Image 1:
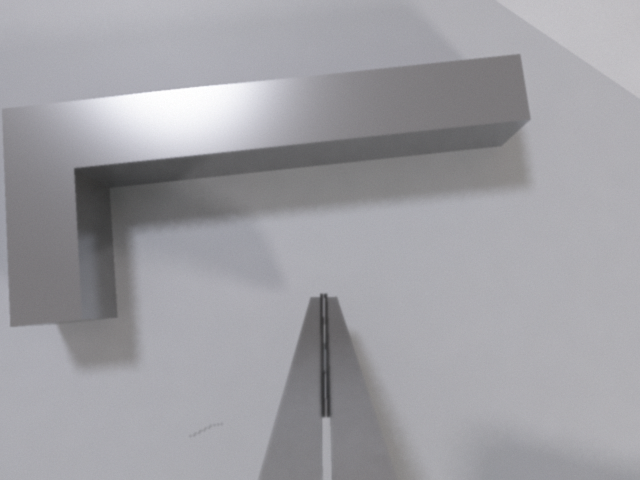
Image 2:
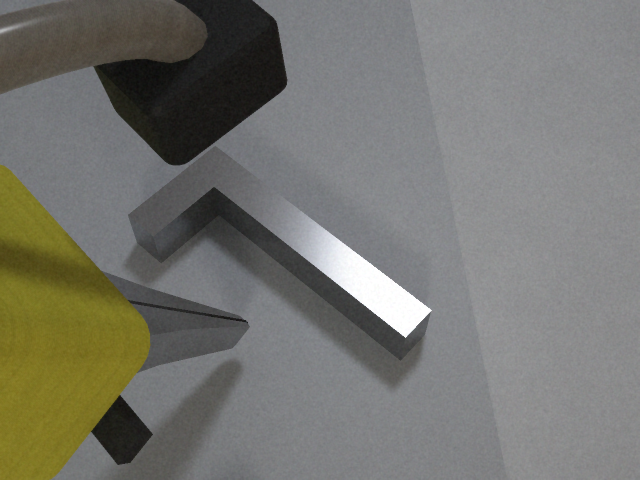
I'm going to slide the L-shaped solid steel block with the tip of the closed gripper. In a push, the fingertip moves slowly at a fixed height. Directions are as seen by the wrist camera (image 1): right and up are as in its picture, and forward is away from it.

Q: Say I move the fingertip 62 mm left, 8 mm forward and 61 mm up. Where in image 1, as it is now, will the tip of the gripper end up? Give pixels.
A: (74, 61)

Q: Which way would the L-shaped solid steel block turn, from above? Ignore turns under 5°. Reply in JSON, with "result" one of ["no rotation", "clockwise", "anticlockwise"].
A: {"result": "clockwise"}

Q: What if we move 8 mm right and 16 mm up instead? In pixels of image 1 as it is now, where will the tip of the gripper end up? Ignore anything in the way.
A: (356, 246)

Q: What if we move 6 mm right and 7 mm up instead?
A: (349, 283)

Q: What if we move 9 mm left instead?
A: (287, 314)

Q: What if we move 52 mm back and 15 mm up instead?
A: (326, 256)
